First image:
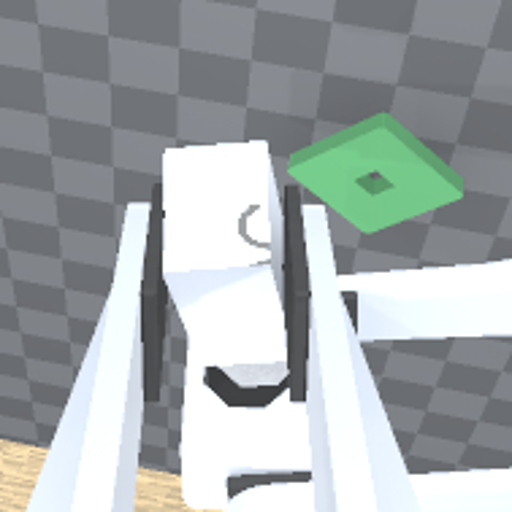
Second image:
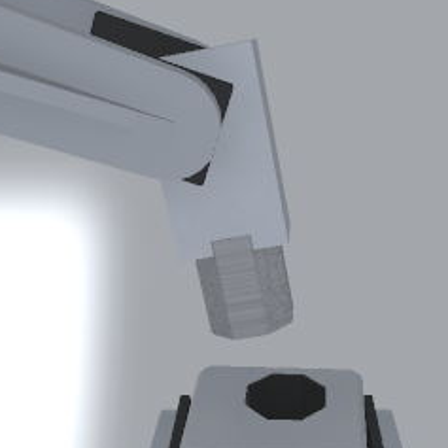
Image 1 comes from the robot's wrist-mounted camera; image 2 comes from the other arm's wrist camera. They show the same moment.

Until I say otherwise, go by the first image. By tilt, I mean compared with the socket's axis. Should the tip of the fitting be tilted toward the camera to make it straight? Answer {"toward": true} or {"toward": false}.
{"toward": true}

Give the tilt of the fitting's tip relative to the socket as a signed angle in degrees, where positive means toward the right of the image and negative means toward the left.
+8°

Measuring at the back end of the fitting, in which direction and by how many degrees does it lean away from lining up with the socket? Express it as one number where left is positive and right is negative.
+8°

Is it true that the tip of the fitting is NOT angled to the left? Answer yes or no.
yes

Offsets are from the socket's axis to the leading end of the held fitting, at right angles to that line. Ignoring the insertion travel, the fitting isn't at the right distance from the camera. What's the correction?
Move it farther from the camera.

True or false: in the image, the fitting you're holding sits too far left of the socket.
False

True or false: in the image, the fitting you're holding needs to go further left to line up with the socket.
True
